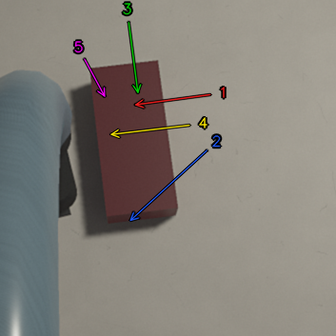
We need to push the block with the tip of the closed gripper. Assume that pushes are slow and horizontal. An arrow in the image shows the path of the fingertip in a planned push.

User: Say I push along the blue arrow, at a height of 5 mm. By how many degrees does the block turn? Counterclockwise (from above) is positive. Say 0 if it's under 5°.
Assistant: -29
